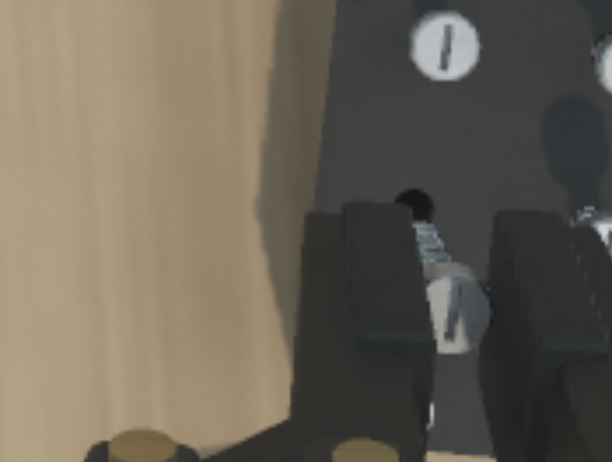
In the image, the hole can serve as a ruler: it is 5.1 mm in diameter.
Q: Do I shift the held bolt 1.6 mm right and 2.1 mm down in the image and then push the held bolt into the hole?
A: Yes. It's already straight, so go ahead.
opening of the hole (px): (413, 210)
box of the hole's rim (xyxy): [392, 189, 434, 231]
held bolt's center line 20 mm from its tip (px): (439, 284)
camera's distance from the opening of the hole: 22.0 cm
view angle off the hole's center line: 13.7°
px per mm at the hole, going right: 8.4
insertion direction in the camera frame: [-0.02, -0.14, 0.99]
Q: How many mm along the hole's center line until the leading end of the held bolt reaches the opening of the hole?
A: Hard to tell when looking along the axis: probably 11 to 34 mm. A look from the side would settle it.
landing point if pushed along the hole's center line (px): (399, 193)
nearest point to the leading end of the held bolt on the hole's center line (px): (434, 257)
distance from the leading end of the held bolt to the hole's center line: 2.6 mm
